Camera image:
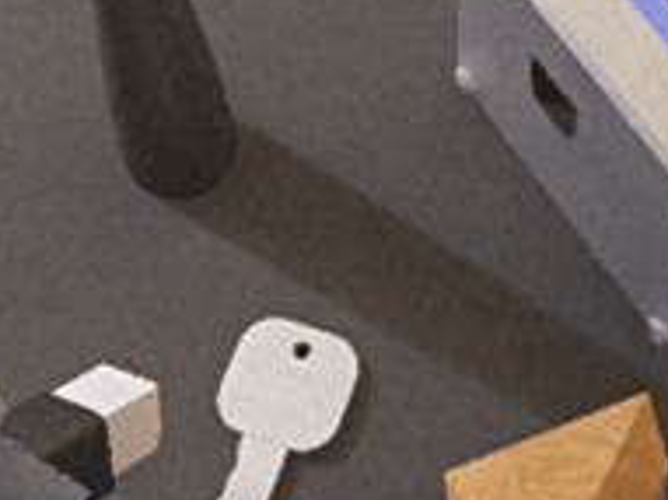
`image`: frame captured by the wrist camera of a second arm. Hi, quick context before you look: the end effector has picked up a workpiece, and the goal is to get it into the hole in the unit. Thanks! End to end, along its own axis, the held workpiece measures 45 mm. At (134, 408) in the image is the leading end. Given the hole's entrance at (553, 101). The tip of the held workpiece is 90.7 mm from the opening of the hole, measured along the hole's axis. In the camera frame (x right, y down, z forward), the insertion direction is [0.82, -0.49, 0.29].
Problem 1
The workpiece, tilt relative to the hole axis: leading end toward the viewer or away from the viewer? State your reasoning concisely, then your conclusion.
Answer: If it were straight, the workpiece would be seen about 88° from end-on
It's seen about 55° from end-on
Its tail end leans 88 - 55 = 33° toward the viewer, so its leading end points away from the viewer
So: away
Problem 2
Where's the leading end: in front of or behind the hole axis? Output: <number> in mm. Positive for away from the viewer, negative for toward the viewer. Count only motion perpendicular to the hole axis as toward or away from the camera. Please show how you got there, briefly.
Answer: Leading end at (134, 408), hole at (553, 101)
Gap along the axis ≈ 90.7 mm
Pushed straight in, it lands at (564, 147)
Its miss has a component of 14.3 px away from the viewer
Scale that way ≈ 1.71 px/mm
Offset = 14.3 / 1.71 = 8.4 mm
So: 8.4
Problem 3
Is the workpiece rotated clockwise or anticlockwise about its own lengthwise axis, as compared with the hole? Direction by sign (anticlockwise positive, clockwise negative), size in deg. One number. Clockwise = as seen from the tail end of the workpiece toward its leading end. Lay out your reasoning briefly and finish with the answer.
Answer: Across its leading end, its midline runs from (130, 374) to (138, 440)
Matched to the hole, that would run from (145, 385) to (123, 430)
So it's rolled about 32° anticlockwise
So: 32
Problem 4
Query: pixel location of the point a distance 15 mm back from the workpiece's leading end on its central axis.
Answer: (68, 447)
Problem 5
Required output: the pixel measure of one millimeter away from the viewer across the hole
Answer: 1.8
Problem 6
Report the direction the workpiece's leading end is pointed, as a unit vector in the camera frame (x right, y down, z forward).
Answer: [0.57, -0.31, 0.76]
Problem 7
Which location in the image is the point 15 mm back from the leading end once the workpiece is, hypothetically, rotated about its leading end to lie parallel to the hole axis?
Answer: (56, 455)
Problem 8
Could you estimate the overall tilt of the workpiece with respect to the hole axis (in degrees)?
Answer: 32°
